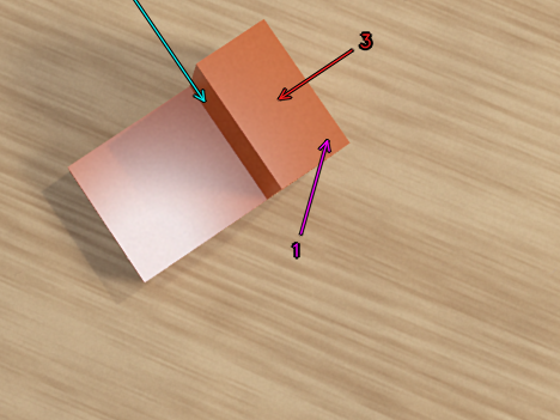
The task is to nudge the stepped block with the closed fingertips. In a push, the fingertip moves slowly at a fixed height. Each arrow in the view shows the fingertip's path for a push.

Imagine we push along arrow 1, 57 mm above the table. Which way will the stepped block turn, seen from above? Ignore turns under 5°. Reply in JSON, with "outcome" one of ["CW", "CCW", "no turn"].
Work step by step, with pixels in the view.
The push goes from [300, 234] to [327, 140].
In the view, it goes mostly up.
The center of mass is at [229, 140]. Projected to the push's height, it's at [236, 129].
The push's line passes right of the center of mass.
Pushing up, right of the center of mass, turns it counterclockwise.
Answer: {"outcome": "CCW"}
